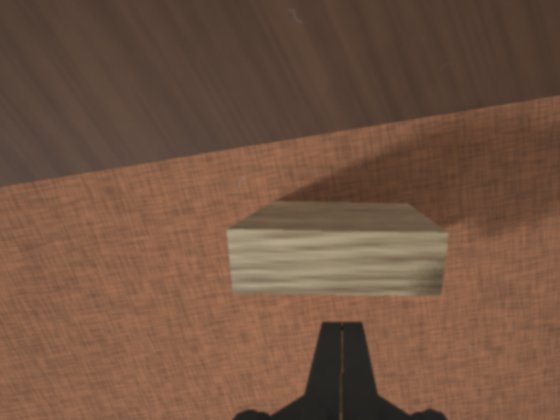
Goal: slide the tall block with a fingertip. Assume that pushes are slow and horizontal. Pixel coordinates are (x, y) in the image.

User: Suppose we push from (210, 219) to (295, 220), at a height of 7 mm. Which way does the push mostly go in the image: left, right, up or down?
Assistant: right

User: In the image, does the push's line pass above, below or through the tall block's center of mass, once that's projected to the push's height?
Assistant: Through it

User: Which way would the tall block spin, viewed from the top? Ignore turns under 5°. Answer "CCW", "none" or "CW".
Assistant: none
